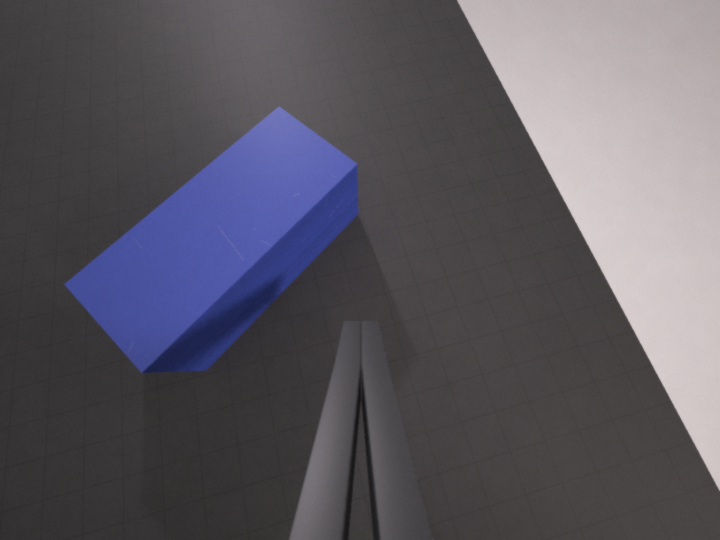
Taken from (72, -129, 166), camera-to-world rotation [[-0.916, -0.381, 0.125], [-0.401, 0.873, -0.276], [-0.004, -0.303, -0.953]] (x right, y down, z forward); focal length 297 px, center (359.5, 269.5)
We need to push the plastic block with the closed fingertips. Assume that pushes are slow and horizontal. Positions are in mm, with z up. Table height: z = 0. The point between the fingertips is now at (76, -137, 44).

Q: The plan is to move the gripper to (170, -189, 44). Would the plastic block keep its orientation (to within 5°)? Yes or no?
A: No

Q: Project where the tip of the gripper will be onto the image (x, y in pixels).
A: (226, 162)

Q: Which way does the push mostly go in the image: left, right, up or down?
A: up

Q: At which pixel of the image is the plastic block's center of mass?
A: (241, 241)
